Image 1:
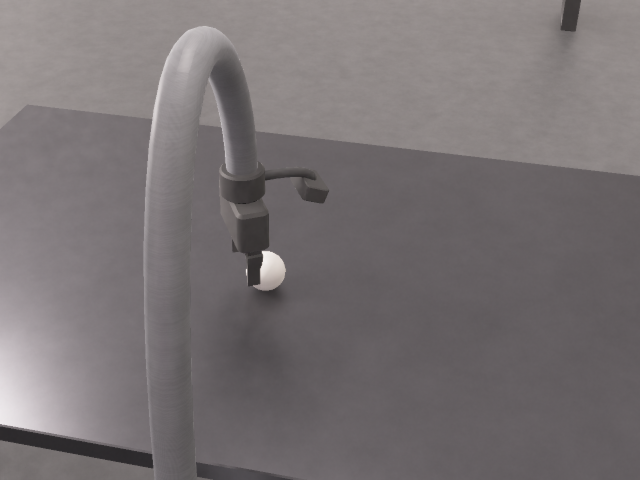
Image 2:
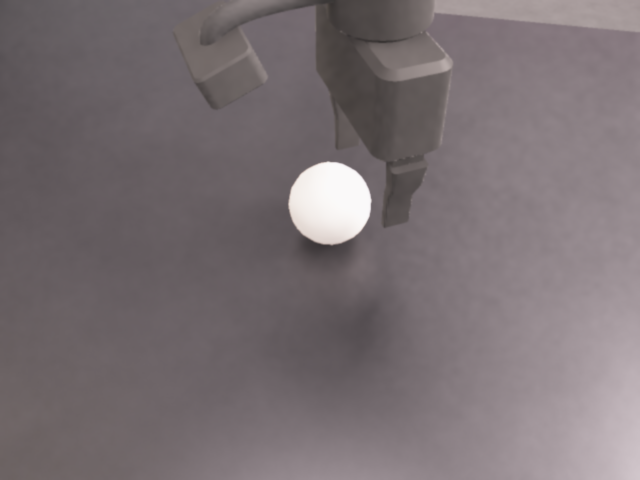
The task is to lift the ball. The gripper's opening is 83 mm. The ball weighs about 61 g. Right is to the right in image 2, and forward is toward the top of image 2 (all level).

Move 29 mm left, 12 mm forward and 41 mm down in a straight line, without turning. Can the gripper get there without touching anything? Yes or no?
No
